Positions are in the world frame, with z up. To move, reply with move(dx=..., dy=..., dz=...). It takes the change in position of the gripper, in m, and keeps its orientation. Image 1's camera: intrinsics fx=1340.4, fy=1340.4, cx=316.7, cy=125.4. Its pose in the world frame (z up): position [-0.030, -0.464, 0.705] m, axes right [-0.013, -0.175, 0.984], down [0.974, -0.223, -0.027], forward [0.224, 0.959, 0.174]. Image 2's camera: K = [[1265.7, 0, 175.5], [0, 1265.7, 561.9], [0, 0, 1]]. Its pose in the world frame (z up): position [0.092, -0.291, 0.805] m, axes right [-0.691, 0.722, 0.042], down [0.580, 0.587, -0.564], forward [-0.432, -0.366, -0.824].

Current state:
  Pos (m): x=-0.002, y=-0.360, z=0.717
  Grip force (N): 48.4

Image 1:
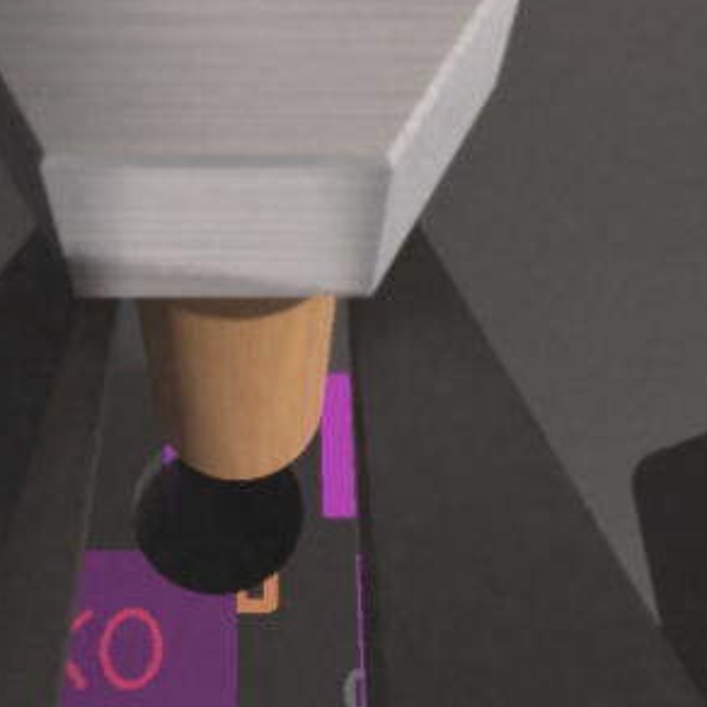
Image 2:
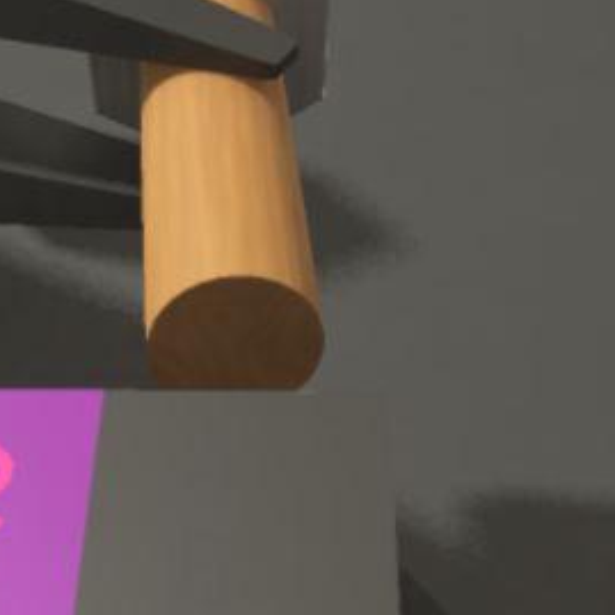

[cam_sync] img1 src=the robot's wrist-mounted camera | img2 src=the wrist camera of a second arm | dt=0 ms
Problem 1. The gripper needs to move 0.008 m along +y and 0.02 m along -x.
move(dx=-0.020, dy=0.008, dz=0.000)
